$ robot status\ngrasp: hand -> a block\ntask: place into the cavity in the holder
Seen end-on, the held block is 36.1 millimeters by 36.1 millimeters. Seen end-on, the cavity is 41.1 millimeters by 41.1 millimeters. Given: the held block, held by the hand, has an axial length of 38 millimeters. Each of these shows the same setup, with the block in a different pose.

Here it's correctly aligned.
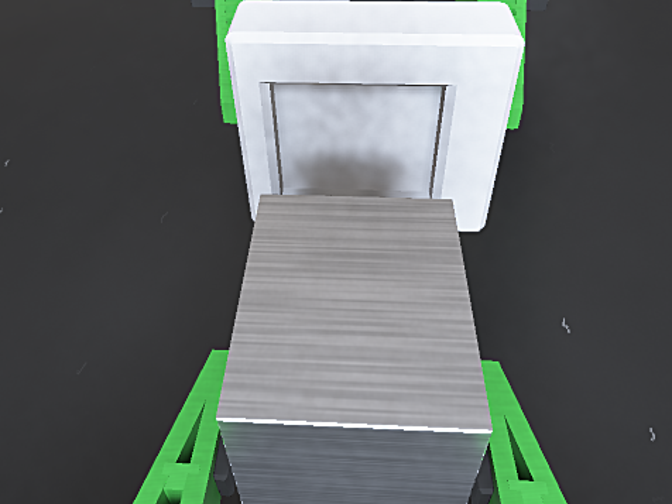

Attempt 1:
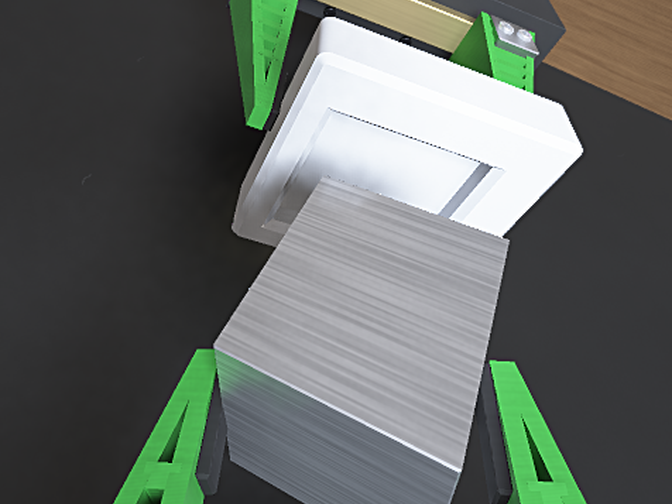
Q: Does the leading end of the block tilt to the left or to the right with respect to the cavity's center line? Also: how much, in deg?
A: right, 21°

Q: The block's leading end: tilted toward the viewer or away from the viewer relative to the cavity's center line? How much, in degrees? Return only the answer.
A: away, 5°

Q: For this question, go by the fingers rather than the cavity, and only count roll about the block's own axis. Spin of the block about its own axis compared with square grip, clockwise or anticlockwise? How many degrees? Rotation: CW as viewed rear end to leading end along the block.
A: clockwise, 3°

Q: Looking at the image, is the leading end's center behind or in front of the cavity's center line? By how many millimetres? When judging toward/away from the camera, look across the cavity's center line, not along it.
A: in front, 6 mm
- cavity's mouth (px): (376, 200)

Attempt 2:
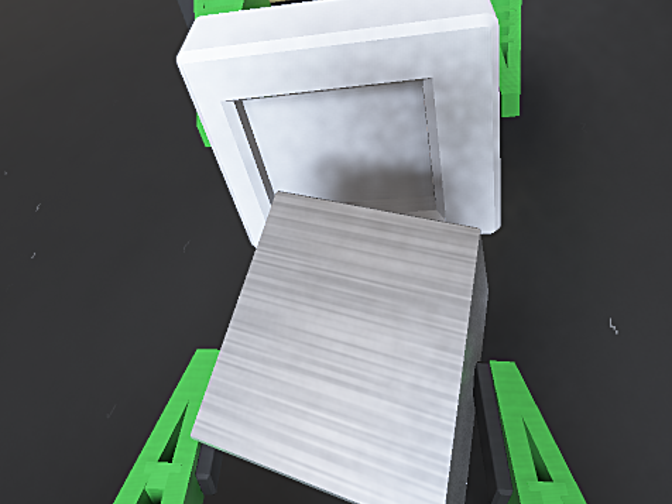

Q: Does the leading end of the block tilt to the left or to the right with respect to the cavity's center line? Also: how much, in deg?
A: right, 14°

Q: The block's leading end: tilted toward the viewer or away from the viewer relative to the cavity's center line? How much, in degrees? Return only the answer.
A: toward, 21°

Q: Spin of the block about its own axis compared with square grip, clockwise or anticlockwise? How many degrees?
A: anticlockwise, 13°

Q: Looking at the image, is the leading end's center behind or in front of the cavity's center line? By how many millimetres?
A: in front, 2 mm
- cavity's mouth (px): (341, 165)
